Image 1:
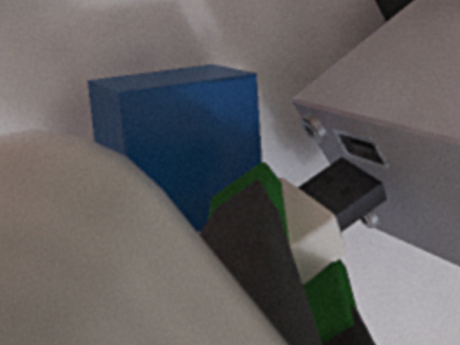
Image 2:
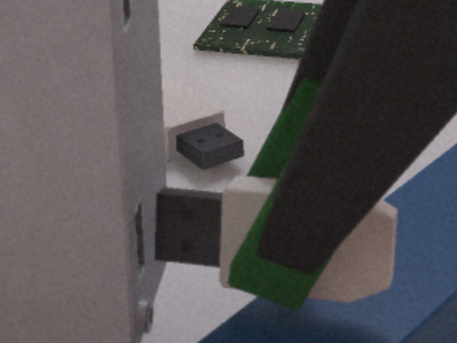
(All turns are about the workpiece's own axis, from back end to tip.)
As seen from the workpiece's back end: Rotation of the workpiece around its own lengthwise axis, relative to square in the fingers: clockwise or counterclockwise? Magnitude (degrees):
clockwise, 25.7°
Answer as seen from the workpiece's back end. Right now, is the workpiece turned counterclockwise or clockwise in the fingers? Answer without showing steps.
clockwise
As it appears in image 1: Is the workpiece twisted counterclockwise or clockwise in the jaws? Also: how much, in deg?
clockwise, 25.7°
